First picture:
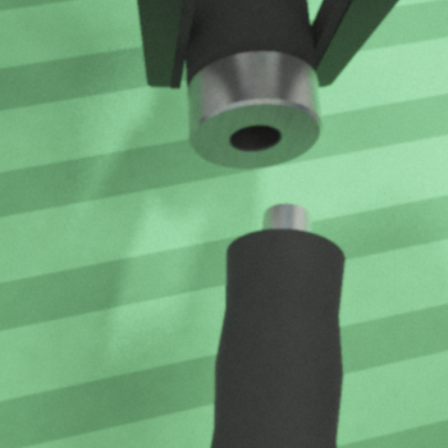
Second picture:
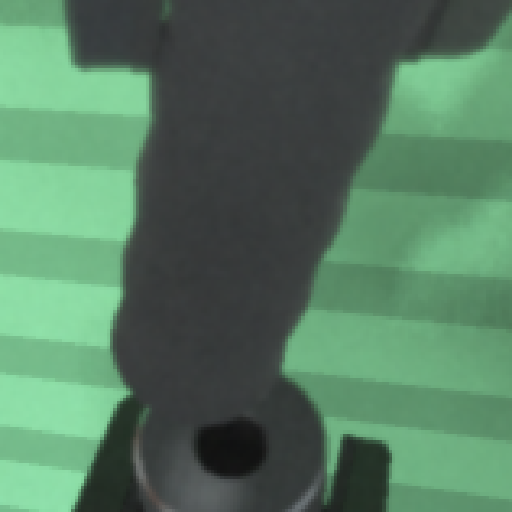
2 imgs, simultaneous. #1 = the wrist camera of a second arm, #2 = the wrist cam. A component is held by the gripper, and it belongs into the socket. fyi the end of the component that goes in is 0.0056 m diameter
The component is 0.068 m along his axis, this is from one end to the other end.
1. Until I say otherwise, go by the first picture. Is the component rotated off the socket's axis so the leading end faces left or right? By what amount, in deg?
right, 7°
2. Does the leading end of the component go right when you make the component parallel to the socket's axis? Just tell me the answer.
no
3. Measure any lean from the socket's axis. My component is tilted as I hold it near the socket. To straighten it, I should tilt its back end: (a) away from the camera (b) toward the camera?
a
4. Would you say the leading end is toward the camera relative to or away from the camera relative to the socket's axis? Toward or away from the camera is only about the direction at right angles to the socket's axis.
away
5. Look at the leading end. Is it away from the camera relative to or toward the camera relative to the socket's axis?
away
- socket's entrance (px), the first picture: x=255, y=138
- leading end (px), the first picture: x=287, y=215
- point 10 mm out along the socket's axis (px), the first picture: x=261, y=213
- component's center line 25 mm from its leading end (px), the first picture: x=275, y=419
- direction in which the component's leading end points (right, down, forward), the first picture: [0.16, -0.86, 0.48]
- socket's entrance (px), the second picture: x=230, y=444
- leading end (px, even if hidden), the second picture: x=191, y=366
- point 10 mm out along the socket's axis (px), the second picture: x=228, y=390
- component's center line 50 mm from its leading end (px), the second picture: x=275, y=62
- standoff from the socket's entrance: 9.4 mm
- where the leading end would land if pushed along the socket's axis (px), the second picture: x=195, y=417
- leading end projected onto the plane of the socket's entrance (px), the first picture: x=280, y=146
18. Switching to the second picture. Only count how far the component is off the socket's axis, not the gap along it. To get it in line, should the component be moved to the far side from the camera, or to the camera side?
To the camera side, 2.7 mm.
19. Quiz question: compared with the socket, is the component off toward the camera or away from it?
Away from it
